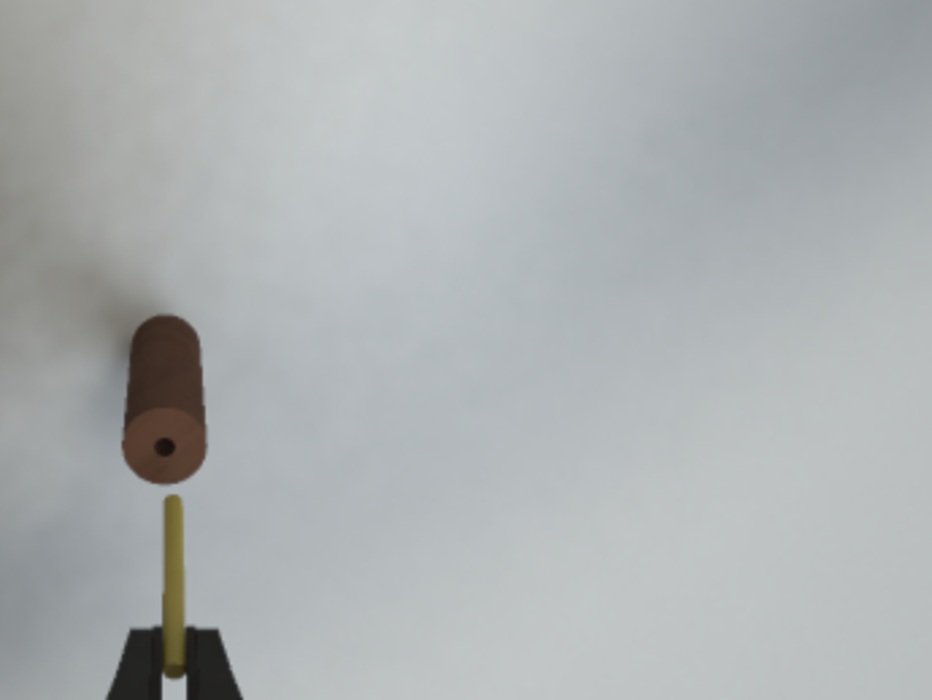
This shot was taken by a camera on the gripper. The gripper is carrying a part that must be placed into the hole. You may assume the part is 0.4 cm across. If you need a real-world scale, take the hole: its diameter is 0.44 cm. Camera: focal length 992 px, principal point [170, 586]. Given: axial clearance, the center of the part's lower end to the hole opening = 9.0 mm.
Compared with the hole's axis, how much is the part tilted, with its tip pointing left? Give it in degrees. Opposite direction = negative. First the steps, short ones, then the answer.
Tip at [173, 502]
50 mm back along its center line: [174, 664]
If it were straight, that would be at [173, 652]
The difference has a component of 0.7 px right
At about 6.08 px/mm, that's 0.7 / 6.08 = 0.1 mm
Its back end leans asin(0.1 / 50) = 0° that way
Answer: 0
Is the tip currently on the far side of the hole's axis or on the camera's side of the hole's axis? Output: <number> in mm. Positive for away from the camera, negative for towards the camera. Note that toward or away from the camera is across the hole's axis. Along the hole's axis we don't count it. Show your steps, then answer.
Tip at [173, 502], hole at [164, 447]
Gap along the axis ≈ 9.0 mm
Pushed straight in, it lands at [173, 481]
Its miss has a component of 34.0 px away from the camera
Scale that way ≈ 4.26 px/mm
Offset = 34.0 / 4.26 = 8.0 mm
Answer: 8.0
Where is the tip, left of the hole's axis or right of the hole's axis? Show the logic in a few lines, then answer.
Tip at [173, 502], hole at [164, 447]
Gap along the axis ≈ 9.0 mm
Pushed straight in, it lands at [173, 481]
Its miss has a component of 8.5 px right
Scale that way ≈ 4.75 px/mm
Offset = 8.5 / 4.75 = 1.8 mm
Answer: right
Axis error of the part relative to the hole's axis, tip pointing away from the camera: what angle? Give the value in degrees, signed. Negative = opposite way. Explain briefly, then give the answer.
If it were straight, the part would be seen about 29° from end-on
It's seen about 32° from end-on
Its back end leans 32 - 29 = 3° away from the camera, so its tip points towards the camera
Answer: -3
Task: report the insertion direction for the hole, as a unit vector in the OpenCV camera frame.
[0.00, -0.56, 0.83]
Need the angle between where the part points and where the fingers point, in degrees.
6
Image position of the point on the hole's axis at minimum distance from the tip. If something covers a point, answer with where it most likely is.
[164, 467]
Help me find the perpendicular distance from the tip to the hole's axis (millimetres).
8.2
